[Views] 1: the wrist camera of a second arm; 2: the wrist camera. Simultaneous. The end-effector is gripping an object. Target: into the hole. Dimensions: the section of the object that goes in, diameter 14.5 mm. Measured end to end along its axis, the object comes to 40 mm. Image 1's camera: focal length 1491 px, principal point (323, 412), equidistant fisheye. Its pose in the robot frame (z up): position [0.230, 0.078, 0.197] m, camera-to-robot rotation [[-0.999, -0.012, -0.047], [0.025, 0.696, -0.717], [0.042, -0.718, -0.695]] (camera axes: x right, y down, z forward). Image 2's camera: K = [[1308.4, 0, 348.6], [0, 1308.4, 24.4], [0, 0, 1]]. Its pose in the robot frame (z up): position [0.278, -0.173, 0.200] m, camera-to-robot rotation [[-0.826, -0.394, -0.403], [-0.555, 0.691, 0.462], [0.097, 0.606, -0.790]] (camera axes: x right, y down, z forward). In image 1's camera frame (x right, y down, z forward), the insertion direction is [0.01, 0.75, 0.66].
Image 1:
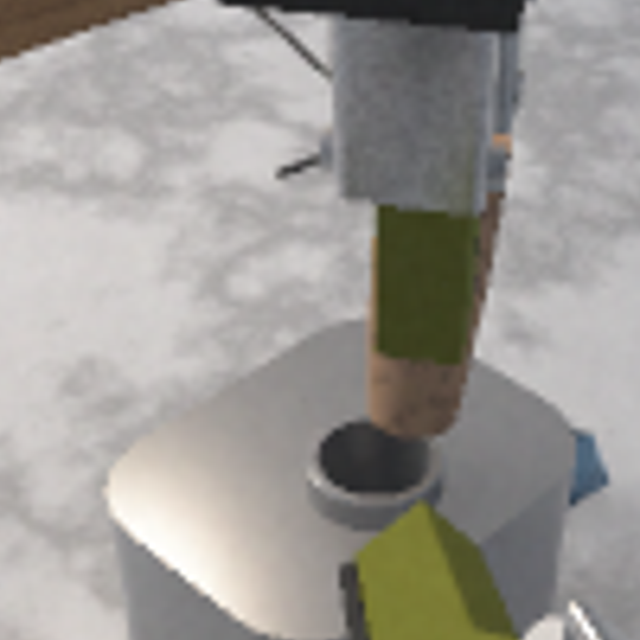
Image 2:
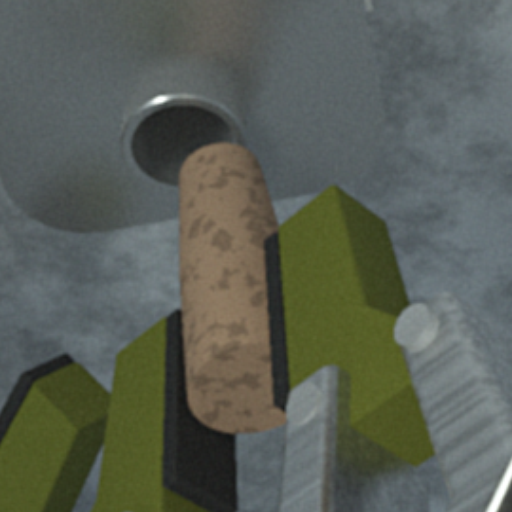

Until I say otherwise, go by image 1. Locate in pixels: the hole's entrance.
(375, 456)
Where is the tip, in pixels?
(412, 410)
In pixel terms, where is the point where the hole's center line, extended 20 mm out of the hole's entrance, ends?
(377, 337)
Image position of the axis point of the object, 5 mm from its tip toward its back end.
(416, 380)
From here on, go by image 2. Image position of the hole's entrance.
(183, 146)
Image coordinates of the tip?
(220, 175)
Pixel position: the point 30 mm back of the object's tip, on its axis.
(243, 328)
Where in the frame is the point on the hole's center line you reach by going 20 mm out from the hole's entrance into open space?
(180, 240)
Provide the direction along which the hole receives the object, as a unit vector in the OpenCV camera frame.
[-0.08, -0.55, 0.83]
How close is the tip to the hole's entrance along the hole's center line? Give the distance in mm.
6.0 mm
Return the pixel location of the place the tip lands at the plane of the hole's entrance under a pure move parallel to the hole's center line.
(220, 149)
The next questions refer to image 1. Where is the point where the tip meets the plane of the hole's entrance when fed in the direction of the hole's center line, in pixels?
(411, 444)
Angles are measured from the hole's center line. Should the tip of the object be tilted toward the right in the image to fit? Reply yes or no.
yes
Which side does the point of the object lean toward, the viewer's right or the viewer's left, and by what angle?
The viewer's left, 4.1°
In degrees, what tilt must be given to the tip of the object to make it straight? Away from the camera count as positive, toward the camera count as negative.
+3.5°
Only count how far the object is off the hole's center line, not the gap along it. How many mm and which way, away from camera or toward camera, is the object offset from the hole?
2.5 mm away from the camera.
